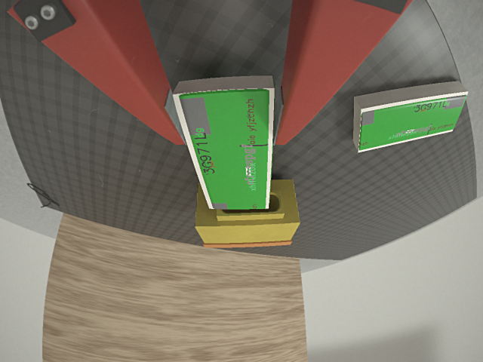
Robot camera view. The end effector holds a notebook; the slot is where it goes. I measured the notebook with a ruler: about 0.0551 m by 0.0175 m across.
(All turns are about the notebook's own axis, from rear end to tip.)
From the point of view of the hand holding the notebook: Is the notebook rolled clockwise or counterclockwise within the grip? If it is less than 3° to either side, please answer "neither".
neither
